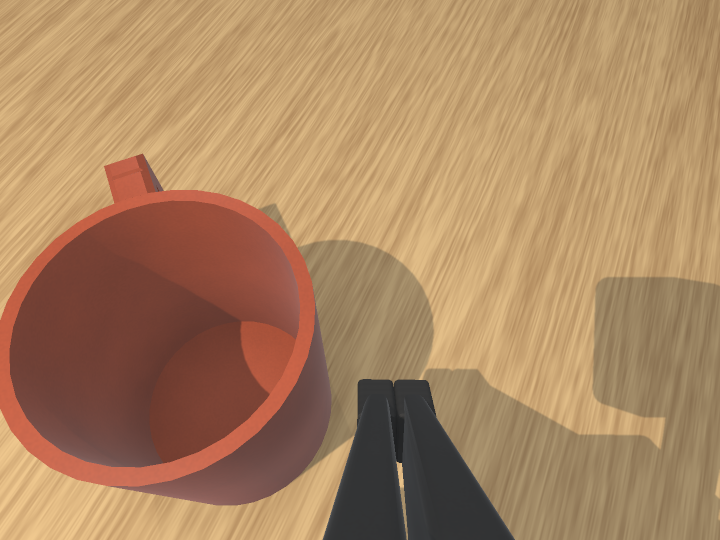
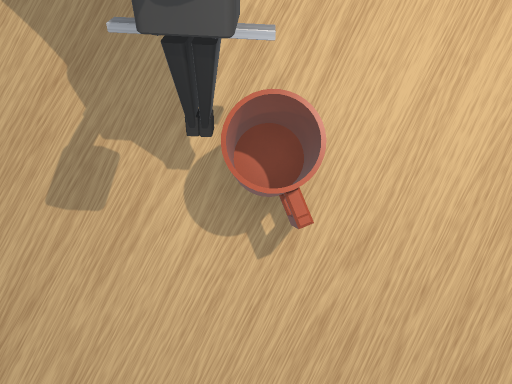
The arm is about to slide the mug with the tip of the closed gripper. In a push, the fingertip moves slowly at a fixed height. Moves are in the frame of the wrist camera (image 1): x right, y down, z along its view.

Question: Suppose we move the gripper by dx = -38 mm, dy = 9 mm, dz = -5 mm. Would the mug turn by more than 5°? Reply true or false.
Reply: true
